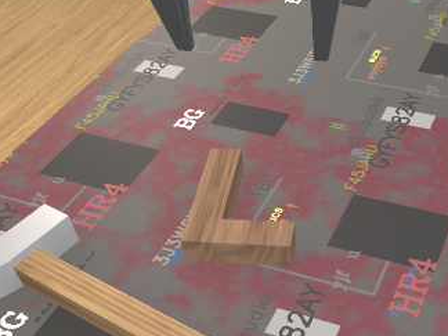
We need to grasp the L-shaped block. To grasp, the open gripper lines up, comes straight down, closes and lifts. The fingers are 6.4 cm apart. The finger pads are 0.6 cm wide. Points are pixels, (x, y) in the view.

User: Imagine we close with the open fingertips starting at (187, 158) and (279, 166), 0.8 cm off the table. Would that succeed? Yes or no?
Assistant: Yes
